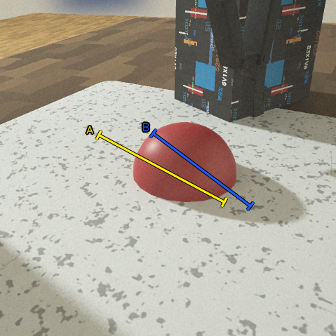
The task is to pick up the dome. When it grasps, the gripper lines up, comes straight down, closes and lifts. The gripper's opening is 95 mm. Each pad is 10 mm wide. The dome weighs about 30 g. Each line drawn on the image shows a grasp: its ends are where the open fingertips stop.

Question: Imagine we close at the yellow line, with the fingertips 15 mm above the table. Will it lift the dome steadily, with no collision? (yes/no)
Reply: no
